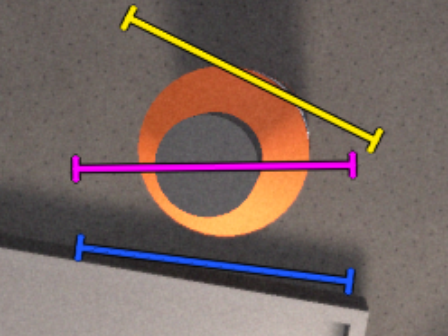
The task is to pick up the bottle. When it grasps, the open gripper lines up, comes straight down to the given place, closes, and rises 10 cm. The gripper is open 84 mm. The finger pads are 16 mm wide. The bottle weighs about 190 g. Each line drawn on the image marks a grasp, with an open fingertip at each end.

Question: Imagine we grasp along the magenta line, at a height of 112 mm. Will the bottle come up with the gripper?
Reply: Yes.
